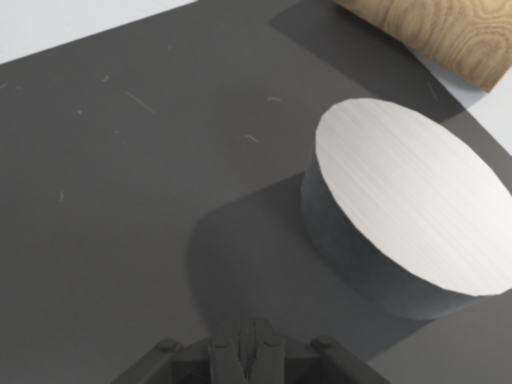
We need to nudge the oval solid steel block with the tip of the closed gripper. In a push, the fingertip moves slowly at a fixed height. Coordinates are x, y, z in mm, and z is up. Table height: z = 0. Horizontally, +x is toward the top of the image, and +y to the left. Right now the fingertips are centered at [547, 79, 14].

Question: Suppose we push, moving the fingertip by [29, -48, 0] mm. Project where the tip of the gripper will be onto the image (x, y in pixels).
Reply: [377, 256]

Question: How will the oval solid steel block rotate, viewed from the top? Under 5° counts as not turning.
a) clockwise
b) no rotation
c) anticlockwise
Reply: c

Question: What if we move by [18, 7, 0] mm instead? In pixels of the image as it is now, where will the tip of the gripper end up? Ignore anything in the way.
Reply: [227, 286]

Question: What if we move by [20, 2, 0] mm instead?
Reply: [241, 279]

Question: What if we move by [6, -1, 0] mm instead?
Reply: [251, 320]
